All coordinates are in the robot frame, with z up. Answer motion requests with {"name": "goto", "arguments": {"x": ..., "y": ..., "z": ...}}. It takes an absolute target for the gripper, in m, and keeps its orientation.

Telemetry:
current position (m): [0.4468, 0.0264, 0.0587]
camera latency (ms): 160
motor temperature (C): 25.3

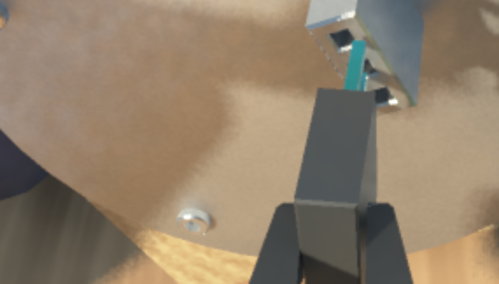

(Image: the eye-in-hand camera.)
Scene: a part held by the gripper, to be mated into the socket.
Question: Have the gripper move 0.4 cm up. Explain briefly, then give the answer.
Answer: Now at [0.4468, 0.0264, 0.0587]
Move by [0.0000, 0.0000, 0.0040]
x: 0.4468 + 0.0000 = 0.4468
y: 0.0264 + 0.0000 = 0.0264
z: 0.0587 + 0.0040 = 0.0627
Answer: {"name": "goto", "arguments": {"x": 0.4468, "y": 0.0264, "z": 0.0627}}
